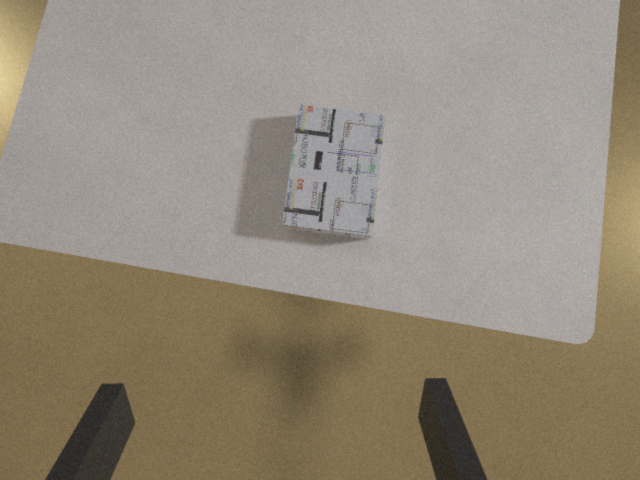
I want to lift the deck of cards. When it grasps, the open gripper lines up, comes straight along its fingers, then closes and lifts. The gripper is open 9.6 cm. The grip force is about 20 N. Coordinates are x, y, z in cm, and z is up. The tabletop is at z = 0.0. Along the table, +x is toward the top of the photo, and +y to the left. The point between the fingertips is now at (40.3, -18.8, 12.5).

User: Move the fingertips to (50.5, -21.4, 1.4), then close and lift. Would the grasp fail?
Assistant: No.

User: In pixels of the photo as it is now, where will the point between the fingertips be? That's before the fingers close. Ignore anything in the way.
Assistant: (333, 189)

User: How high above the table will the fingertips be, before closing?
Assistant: 1.4 cm

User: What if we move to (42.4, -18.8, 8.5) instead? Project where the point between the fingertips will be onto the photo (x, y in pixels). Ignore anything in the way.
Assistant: (285, 323)

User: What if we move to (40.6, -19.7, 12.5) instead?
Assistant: (306, 388)

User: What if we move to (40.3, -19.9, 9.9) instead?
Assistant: (311, 379)

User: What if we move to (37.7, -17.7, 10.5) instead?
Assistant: (252, 457)
